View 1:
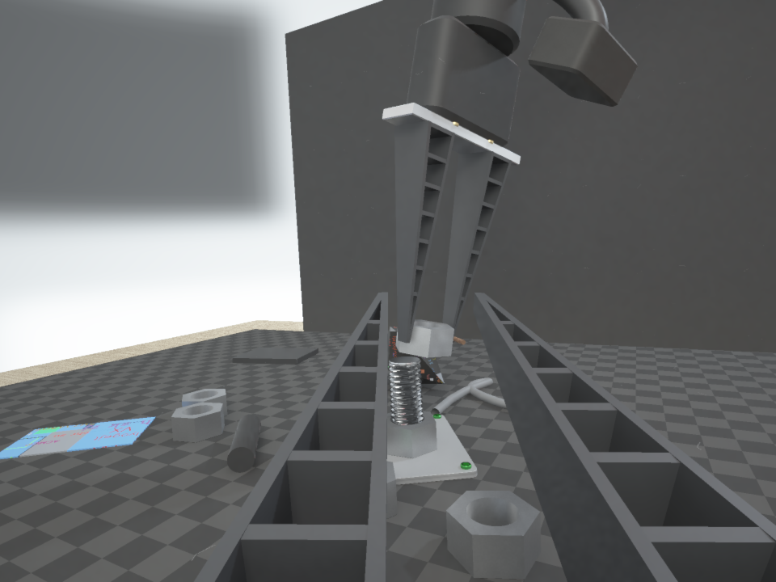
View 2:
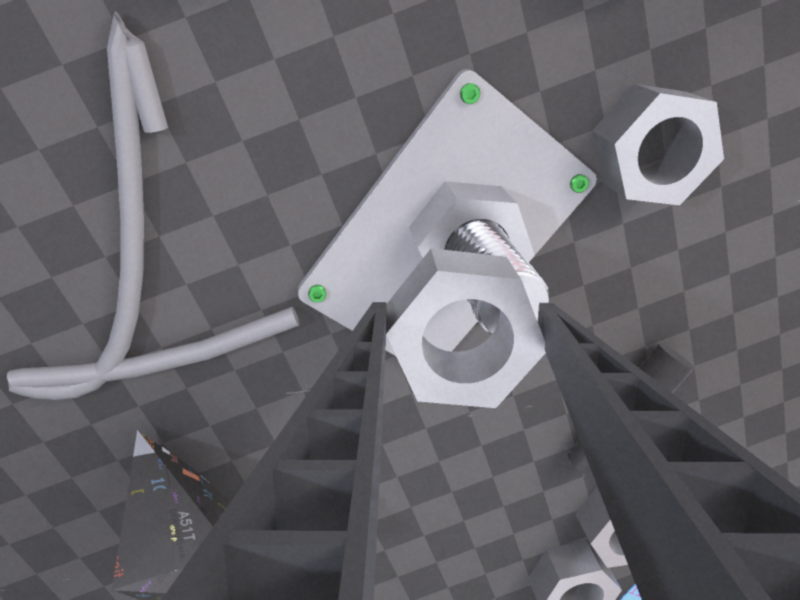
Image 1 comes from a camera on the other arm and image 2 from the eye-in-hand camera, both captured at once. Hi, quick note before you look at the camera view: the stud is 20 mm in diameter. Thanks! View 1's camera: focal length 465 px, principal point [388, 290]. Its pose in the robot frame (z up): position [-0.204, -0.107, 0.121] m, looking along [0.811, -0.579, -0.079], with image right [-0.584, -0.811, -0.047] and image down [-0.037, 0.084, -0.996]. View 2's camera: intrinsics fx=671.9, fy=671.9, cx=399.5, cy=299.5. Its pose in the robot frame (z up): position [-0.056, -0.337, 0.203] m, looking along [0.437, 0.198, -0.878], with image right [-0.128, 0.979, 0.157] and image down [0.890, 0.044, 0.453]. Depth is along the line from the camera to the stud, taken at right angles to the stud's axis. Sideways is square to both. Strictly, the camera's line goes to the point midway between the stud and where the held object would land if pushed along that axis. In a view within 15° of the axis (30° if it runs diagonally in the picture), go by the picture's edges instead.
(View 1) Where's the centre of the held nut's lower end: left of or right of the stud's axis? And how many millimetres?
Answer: Right, 11.3 mm

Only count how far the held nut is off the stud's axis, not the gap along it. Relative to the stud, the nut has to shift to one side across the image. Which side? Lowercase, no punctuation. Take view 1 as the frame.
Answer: left

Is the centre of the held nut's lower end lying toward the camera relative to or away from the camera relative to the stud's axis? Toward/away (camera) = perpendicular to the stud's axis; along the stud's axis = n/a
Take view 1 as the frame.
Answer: Away

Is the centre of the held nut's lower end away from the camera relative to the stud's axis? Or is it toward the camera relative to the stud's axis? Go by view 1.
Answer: Away

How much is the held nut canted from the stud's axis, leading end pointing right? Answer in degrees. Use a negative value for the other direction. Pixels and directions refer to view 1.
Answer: -8.8

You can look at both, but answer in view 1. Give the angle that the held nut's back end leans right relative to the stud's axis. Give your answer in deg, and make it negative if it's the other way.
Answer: 8.8
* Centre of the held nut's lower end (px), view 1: [422, 351]
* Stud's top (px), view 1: [404, 359]
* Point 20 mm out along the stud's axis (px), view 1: [403, 326]
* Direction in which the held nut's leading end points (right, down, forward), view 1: [-0.11, 0.99, 0.08]
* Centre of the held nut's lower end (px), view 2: [458, 313]
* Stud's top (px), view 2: [514, 307]
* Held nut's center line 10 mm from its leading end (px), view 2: [463, 329]
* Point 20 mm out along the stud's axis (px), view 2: [541, 347]
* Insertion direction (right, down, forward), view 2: [-0.16, -0.45, 0.88]
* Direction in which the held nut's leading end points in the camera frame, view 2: [-0.05, -0.36, 0.93]
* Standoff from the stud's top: 2.7 mm
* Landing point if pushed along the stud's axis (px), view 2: [455, 308]
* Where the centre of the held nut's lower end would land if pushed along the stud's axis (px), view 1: [422, 355]

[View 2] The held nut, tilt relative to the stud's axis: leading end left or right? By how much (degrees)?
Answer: Right, 2.4°
